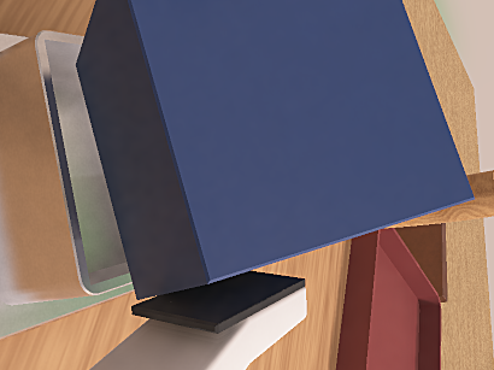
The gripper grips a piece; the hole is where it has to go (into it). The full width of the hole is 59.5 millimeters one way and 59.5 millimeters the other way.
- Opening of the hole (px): (150, 154)
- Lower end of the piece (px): (215, 155)
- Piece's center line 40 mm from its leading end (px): (284, 101)
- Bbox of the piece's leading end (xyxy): [75, 40, 341, 300]
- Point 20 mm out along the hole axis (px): (207, 138)
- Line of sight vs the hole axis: 49°
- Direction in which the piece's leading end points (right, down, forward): [-0.39, 0.27, 0.88]
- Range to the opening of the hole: 16.5 cm
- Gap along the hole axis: 21.9 mm
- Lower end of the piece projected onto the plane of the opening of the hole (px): (152, 172)
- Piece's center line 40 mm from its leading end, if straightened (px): (359, 118)

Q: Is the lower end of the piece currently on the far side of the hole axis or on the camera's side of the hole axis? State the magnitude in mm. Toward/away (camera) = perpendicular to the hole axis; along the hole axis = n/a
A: Camera's side, 1.1 mm

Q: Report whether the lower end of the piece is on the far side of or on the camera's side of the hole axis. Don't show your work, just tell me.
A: Camera's side

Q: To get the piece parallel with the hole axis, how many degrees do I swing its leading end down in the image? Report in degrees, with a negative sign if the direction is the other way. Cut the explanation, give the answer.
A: -11

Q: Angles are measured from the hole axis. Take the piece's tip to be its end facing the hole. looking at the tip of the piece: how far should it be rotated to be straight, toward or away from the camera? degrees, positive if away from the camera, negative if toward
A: -32°

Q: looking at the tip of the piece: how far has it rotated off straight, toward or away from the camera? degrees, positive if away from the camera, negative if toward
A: +32°

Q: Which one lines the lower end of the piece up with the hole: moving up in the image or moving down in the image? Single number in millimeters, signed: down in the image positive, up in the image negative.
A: -4.9
